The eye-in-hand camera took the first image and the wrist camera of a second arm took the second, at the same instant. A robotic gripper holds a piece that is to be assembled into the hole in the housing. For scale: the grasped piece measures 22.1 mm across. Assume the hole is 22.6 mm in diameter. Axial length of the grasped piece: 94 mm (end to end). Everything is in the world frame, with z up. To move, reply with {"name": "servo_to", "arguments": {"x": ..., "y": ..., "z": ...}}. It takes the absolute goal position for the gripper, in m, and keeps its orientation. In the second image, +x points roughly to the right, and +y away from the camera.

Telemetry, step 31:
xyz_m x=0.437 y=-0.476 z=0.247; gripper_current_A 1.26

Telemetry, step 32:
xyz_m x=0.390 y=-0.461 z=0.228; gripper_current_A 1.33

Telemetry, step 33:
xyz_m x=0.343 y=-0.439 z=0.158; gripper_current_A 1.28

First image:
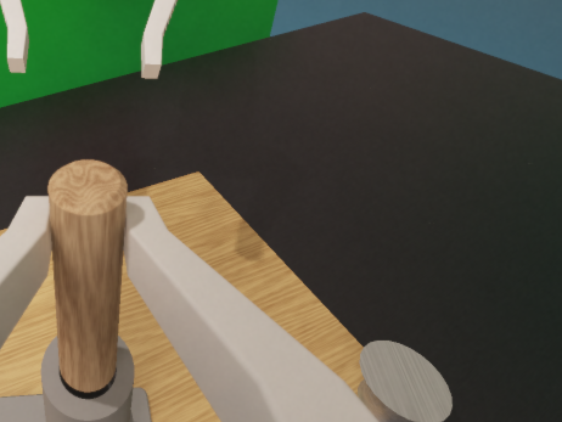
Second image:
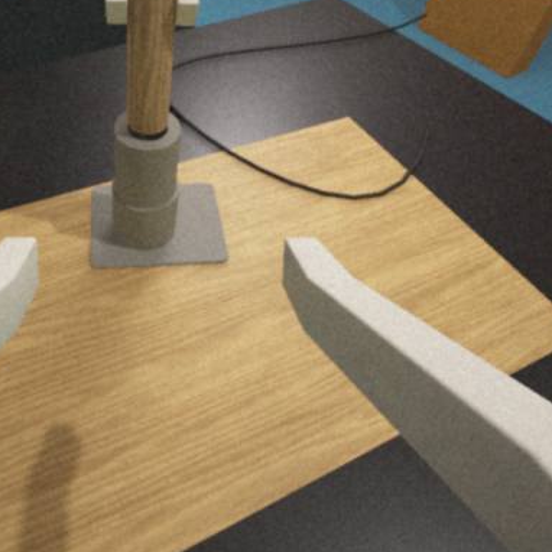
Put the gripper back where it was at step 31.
{"name": "servo_to", "arguments": {"x": 0.437, "y": -0.476, "z": 0.247}}

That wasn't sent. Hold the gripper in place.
{"name": "servo_to", "arguments": {"x": 0.343, "y": -0.439, "z": 0.158}}
